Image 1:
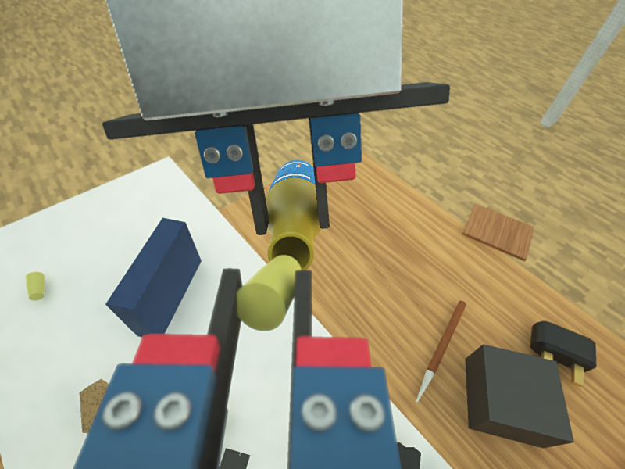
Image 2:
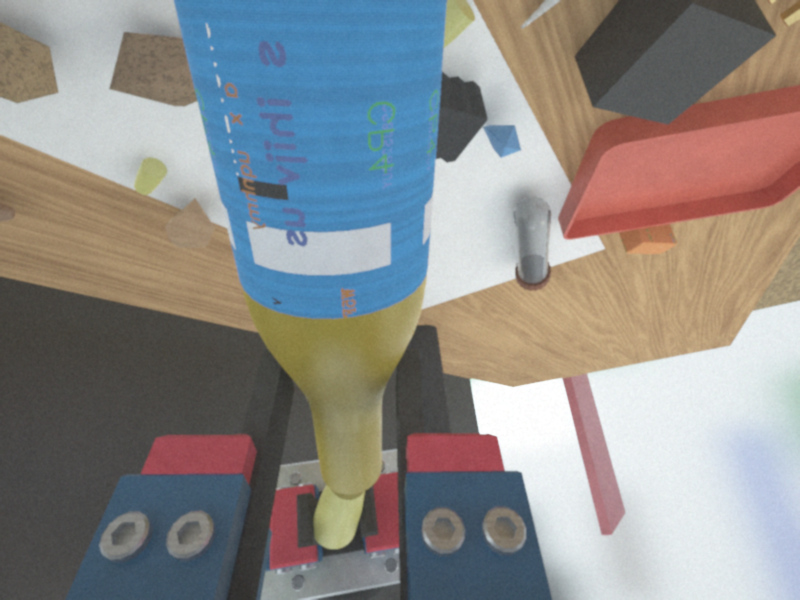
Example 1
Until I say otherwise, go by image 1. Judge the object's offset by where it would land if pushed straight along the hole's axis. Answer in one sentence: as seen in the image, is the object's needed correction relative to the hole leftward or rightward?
Its needed correction is rightward.
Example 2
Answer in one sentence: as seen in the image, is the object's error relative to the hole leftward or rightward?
Its error is leftward.
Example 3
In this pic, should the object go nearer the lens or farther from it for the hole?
Nearer
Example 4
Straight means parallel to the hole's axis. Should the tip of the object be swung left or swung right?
It should be swung left.
